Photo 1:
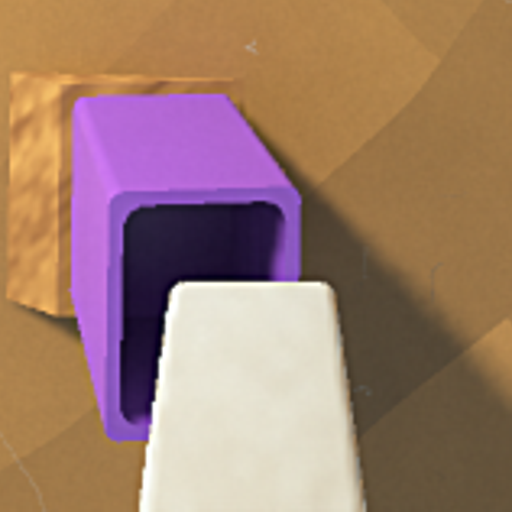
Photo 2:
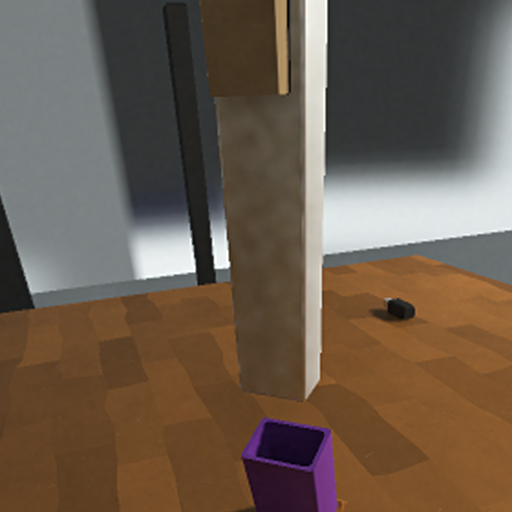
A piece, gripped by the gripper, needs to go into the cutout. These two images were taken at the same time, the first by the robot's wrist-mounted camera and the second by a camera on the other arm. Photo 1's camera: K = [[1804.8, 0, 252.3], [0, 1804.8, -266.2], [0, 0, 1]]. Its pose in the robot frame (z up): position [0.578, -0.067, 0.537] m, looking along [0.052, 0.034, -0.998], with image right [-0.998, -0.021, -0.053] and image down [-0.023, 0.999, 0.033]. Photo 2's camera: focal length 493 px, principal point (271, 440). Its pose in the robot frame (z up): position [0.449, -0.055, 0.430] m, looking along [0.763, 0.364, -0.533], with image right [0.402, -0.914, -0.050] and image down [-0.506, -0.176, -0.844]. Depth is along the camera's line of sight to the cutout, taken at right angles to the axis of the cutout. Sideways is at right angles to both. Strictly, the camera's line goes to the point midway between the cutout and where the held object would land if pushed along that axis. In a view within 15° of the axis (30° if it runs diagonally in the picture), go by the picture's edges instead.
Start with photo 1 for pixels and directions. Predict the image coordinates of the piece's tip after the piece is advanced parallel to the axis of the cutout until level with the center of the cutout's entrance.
(208, 298)
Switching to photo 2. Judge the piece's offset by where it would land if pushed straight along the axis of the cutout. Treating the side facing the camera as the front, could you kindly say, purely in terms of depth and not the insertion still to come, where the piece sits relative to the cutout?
In front of it
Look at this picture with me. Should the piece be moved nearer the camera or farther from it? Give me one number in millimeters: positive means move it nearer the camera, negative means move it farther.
-1.3 mm
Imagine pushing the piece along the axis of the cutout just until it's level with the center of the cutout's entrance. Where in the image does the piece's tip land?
(290, 444)
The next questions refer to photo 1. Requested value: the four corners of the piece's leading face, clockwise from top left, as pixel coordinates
(181, 290), (323, 290), (323, 498), (181, 498)
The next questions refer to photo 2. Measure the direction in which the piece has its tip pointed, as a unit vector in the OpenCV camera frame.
[0.04, 0.81, 0.58]
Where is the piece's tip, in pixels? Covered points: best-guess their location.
(280, 386)
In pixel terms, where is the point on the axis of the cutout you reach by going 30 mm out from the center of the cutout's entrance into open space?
(275, 380)
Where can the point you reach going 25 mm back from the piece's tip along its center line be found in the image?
(278, 315)
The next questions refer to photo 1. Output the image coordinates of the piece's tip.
(252, 394)
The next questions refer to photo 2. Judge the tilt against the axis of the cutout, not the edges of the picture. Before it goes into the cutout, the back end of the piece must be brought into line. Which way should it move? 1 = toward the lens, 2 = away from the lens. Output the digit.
1
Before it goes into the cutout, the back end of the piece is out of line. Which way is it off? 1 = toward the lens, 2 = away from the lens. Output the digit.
2
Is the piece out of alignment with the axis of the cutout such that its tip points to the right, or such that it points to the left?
left
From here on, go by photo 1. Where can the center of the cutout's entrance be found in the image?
(203, 313)
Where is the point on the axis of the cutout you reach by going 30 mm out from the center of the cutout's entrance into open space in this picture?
(250, 418)
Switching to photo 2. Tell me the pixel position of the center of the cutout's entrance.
(286, 442)
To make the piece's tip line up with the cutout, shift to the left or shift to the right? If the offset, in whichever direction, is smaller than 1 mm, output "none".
left
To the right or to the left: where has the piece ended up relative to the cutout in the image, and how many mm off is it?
To the right, 1.3 mm
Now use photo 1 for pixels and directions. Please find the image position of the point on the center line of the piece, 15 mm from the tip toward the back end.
(252, 453)
